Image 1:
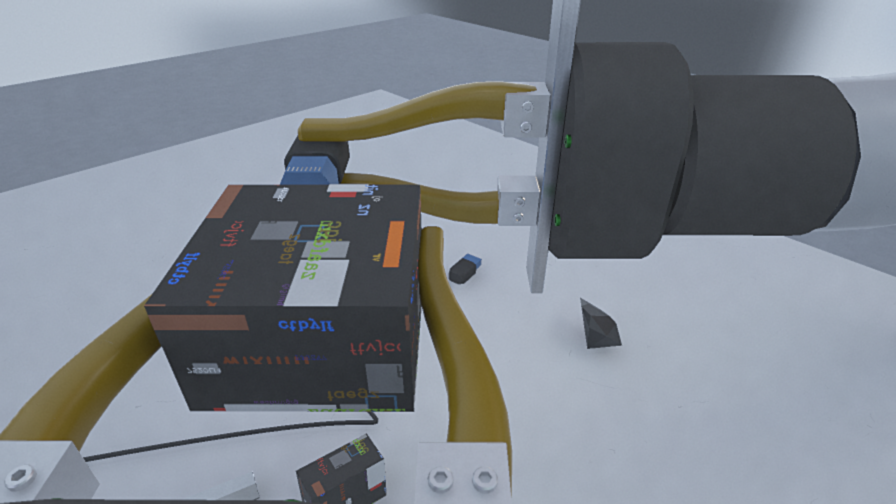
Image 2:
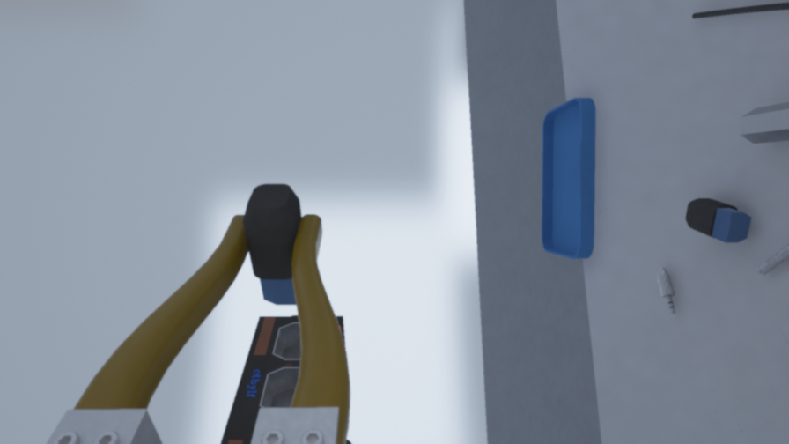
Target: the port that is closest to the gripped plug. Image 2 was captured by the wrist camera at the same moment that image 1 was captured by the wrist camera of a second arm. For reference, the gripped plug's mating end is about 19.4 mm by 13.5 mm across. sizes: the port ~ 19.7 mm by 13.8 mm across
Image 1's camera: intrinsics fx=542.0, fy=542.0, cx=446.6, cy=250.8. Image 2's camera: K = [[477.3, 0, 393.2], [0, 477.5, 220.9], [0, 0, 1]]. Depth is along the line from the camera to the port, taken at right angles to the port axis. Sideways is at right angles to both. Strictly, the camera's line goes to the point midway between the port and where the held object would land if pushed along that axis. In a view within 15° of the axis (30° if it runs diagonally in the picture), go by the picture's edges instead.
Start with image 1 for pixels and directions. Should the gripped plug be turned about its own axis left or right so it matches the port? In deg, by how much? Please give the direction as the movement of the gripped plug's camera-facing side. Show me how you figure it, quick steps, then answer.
Across its tip, its midline runs from (280, 187) to (331, 187)
Matched to the port, that would run from (280, 187) to (331, 187)
So it's rolled about 0°
So: 0°

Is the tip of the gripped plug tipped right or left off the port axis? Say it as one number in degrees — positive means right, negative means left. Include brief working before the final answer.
Tip at (305, 187)
30 mm back along its center line: (321, 153)
If it were straight, that would be at (321, 153)
The difference has a component of 0.0 px left
At about 2.45 px/mm, that's 0.0 / 2.45 = 0.0 mm
Its back end leans asin(0.0 / 30) = 0° that way
So: 0
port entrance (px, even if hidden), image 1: (286, 230)
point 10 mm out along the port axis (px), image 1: (293, 214)
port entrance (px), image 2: (293, 340)
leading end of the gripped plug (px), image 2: (284, 288)
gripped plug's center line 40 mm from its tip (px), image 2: (270, 199)
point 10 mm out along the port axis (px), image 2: (290, 323)
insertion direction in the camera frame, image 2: [0.00, 0.83, 0.56]
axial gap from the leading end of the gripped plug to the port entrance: 29.4 mm
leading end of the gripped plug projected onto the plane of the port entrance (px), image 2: (293, 340)
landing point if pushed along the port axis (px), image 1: (286, 230)
